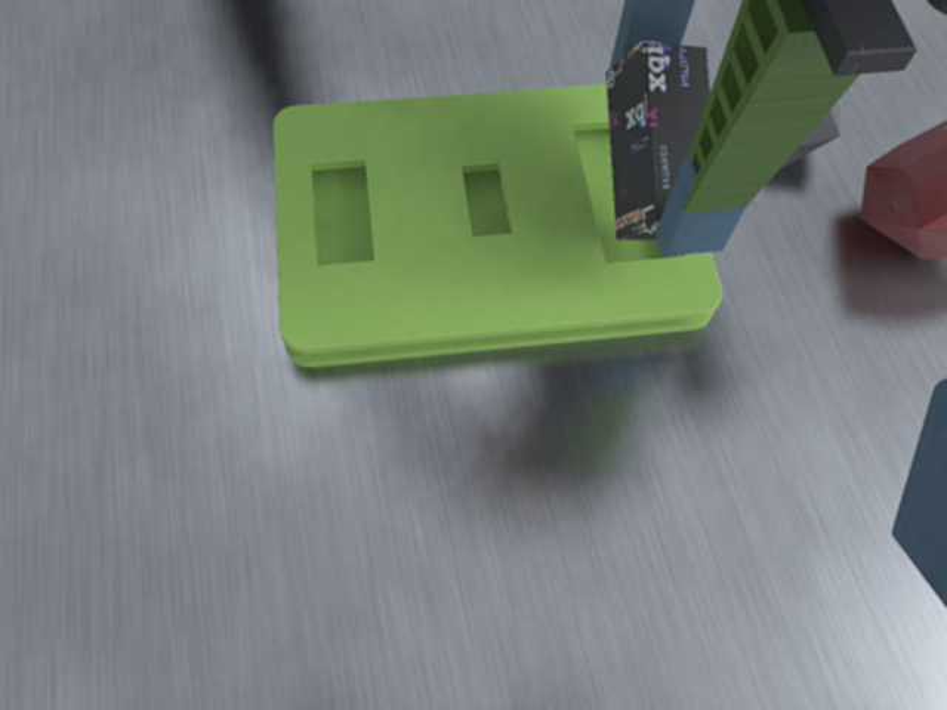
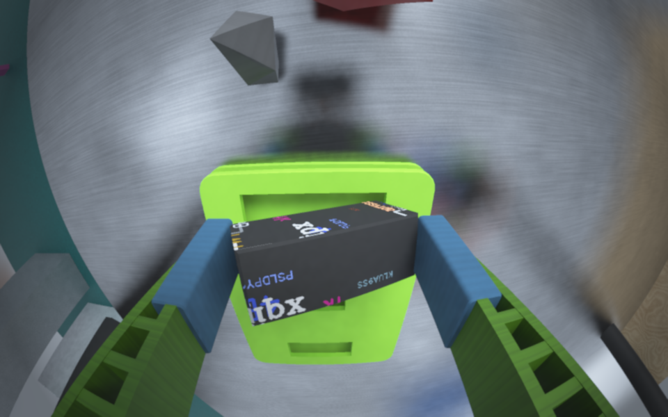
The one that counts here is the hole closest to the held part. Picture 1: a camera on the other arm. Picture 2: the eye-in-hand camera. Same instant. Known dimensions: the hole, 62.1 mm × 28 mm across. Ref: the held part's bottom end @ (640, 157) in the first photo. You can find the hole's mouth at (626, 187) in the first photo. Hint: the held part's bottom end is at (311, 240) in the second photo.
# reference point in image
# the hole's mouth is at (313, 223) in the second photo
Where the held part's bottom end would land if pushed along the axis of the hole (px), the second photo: (312, 220)
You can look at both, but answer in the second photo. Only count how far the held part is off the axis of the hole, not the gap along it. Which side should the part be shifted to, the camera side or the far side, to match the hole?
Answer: The far side, 1 mm.
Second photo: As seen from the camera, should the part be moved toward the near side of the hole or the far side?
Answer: far
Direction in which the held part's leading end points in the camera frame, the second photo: [-0.44, -0.19, 0.88]
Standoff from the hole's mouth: 16 mm
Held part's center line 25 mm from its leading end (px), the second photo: (342, 266)
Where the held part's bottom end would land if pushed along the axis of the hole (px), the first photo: (630, 187)
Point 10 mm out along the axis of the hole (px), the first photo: (632, 169)
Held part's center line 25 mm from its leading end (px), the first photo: (679, 134)
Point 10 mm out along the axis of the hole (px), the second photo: (312, 235)
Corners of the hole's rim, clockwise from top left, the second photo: (239, 194), (386, 192), (380, 247), (249, 249)
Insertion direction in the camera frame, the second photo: [-0.04, -0.45, 0.89]
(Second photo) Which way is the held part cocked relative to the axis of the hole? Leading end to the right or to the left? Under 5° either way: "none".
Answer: Left
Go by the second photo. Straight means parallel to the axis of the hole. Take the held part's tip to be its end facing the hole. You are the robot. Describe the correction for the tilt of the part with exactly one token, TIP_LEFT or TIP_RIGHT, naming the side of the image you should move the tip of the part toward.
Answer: TIP_RIGHT
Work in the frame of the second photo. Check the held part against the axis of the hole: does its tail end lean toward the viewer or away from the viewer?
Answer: Toward
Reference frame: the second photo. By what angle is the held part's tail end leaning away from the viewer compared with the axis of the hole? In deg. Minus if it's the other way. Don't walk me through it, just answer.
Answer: -17
